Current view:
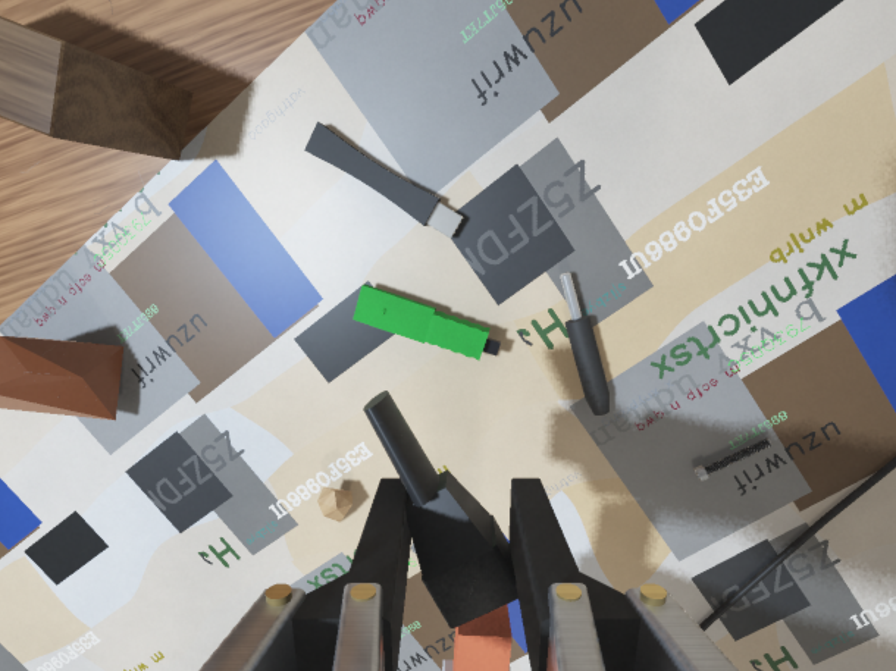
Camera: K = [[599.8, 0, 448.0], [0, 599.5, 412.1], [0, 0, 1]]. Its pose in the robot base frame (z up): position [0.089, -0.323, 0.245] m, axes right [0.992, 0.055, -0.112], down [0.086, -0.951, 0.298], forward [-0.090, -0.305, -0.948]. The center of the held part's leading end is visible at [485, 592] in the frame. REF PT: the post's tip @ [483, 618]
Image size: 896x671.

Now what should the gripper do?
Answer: Swing the held part's back end 32° to the right and 5° nearer to the camera, pivoting on its leading end. Then push it straight on.

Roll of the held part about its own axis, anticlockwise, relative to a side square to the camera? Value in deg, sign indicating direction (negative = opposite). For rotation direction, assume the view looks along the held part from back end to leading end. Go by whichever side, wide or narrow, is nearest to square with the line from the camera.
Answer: -13

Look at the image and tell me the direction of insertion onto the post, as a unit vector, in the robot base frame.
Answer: [0.00, -1.00, -0.04]

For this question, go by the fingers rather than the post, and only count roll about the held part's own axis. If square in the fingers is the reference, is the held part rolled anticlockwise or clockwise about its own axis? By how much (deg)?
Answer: Clockwise, 2°

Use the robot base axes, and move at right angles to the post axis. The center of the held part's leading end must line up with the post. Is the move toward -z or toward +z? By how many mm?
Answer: -z, 0.1 mm

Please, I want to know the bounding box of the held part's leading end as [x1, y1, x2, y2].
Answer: [449, 558, 524, 631]

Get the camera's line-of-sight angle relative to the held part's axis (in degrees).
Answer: 63°

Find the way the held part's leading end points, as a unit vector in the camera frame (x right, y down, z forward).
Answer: [0.47, 0.86, 0.18]

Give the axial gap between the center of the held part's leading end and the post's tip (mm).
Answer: 8.2 mm

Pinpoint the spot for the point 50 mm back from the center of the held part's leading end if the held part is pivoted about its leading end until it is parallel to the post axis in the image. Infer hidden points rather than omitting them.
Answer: [501, 412]

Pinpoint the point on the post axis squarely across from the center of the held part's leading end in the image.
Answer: [485, 592]

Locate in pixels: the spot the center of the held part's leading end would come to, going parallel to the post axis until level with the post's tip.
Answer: [483, 618]
